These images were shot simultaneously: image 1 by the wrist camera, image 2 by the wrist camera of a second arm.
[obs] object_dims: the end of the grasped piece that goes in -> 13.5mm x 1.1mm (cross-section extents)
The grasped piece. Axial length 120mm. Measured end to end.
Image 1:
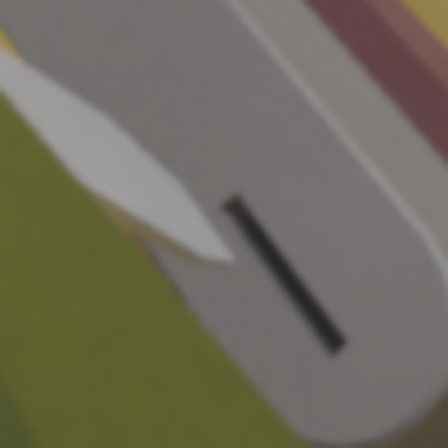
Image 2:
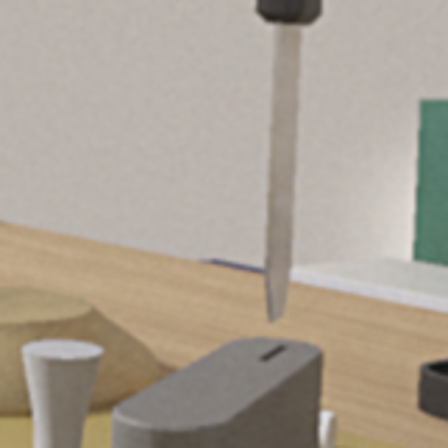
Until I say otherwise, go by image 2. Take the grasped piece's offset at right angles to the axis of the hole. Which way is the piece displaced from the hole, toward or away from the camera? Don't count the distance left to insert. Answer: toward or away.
toward
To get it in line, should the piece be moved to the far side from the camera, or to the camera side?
To the far side from the camera, 2.9 mm.
